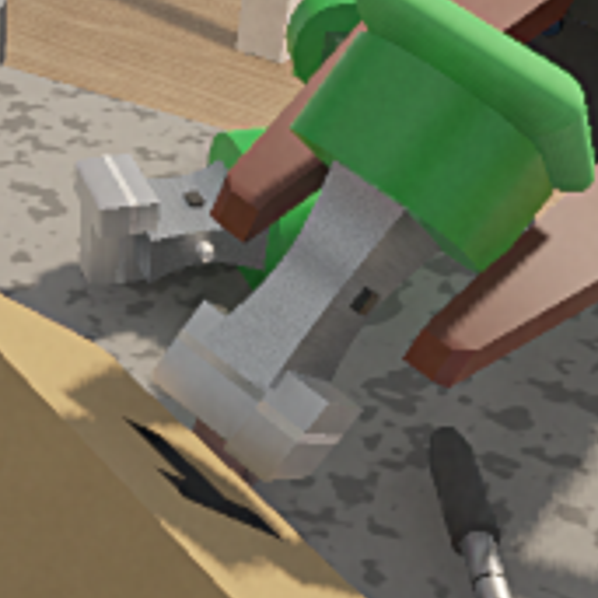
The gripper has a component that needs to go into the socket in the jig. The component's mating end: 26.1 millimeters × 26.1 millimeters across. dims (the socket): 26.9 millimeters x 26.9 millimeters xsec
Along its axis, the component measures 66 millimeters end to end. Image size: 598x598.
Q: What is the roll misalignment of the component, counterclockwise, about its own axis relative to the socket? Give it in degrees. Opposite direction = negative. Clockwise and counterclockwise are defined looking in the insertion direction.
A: 25
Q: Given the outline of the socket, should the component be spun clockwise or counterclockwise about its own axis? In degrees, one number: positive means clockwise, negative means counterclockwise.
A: 25
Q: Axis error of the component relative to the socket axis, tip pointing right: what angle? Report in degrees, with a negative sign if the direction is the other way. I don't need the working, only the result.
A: 0
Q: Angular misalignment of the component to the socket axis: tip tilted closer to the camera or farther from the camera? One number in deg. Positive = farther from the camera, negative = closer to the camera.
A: 1
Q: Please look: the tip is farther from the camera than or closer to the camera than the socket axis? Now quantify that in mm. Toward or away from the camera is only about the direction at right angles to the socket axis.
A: Unclear from this view: probably between 10 mm closer and 3 mm farther. I'd look again from closer, or from another side.
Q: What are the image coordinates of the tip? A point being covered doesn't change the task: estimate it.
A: (221, 429)
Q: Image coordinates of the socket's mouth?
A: (187, 471)
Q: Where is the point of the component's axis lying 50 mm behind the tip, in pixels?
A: (432, 155)
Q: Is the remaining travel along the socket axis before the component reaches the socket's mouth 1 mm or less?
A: no
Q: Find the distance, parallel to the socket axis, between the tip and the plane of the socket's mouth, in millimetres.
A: 8 mm
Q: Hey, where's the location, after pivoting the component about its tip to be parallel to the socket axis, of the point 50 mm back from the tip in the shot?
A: (432, 155)
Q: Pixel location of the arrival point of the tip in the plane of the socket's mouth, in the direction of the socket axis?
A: (188, 471)
